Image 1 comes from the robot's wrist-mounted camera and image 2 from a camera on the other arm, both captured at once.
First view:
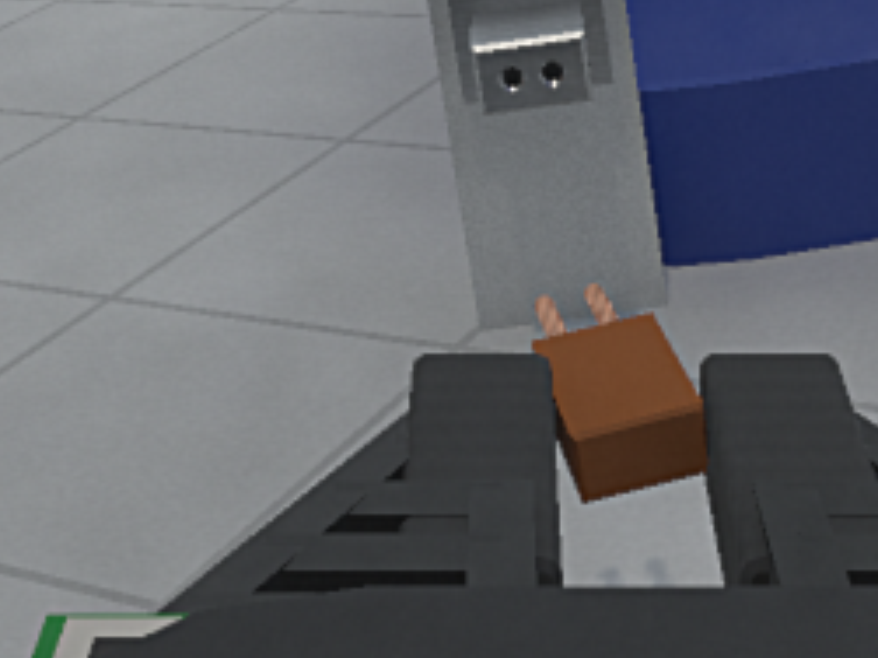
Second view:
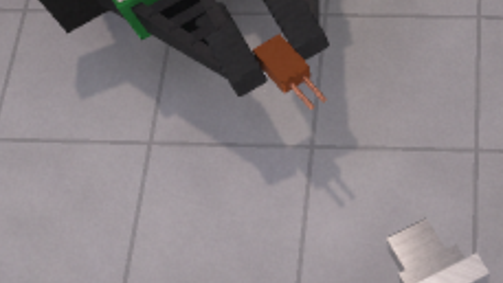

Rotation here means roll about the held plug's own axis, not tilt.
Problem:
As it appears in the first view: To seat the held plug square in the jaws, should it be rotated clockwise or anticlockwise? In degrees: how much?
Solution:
10 degrees clockwise
